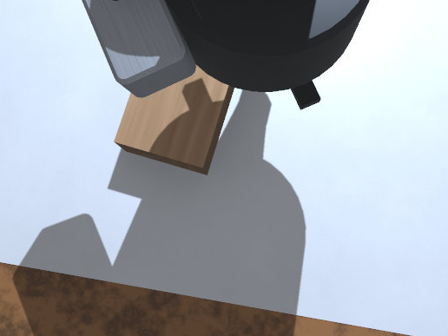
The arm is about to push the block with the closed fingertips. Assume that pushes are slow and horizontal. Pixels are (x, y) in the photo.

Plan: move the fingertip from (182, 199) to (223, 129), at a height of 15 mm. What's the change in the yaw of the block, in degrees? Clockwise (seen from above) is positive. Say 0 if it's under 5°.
-39
